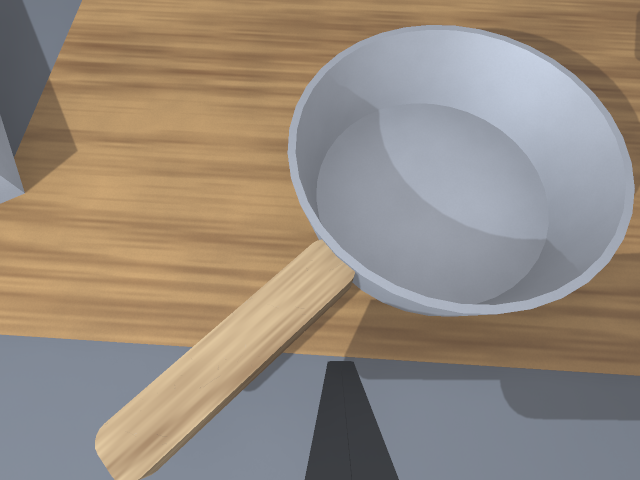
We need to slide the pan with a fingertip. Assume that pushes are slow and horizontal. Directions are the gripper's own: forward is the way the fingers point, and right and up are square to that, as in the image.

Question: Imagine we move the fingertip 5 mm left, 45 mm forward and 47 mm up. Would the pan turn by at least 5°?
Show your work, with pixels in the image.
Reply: The push goes from (340, 364) to (328, 228).
In the image, it goes mostly up.
The center of mass is at (428, 190).
The push's line passes left of the center of mass.
Pushing up, left of the center of mass, turns it clockwise.
Answer: Yes.

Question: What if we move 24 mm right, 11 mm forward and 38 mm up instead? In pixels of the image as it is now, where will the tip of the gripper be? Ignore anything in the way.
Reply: (398, 276)
